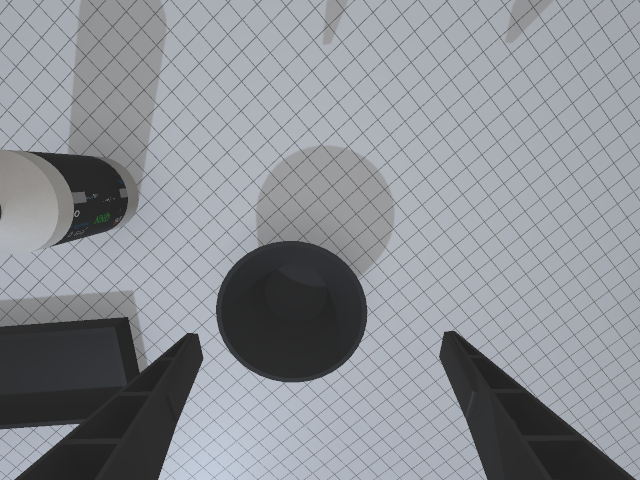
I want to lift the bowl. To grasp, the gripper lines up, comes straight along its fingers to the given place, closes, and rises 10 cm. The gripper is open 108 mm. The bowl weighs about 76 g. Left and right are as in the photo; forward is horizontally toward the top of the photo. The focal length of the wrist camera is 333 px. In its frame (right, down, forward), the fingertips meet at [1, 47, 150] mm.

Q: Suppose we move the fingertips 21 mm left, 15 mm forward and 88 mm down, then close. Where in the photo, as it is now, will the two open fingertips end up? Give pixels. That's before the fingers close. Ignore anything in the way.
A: [214, 262] and [368, 261]

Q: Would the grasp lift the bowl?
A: Yes.

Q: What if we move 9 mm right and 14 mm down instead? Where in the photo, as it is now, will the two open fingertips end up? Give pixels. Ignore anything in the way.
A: [229, 331] and [449, 329]

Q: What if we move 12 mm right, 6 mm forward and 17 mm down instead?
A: [237, 316] and [454, 314]

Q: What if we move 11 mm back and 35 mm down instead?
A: [224, 332] and [417, 330]

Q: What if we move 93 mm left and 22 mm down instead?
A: [35, 324] and [244, 322]
